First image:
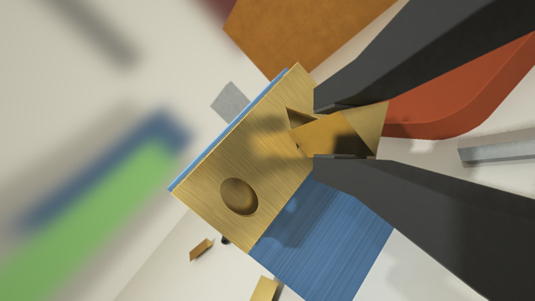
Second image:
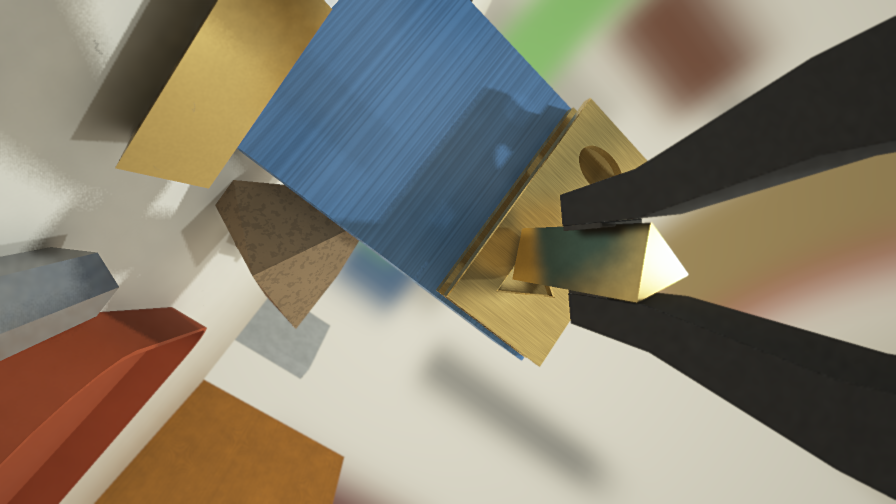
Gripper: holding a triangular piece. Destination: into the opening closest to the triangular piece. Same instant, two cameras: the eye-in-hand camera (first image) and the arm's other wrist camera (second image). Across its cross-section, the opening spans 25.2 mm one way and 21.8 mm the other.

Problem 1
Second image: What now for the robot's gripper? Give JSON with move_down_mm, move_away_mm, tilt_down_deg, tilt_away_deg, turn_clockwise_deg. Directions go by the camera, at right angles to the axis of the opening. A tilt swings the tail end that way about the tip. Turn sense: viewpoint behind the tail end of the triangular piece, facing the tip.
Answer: {"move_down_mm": 7.5, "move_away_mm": 2.1, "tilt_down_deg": 1, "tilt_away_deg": -7, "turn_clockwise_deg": 25}
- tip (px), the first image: [304, 137]
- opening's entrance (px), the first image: [302, 125]
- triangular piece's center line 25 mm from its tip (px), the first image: [325, 132]
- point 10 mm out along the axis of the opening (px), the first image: [311, 122]
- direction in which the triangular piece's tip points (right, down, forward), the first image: [-0.24, 0.04, 0.97]
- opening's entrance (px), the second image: [529, 275]
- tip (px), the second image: [529, 256]
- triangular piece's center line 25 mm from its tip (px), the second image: [575, 260]
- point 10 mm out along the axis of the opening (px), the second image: [542, 278]
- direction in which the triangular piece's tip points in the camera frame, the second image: [-0.40, -0.03, 0.91]
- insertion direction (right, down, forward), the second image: [-0.29, -0.04, 0.96]
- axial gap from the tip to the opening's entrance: 1.4 mm
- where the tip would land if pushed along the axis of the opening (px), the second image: [527, 256]
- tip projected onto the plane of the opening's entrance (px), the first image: [303, 138]
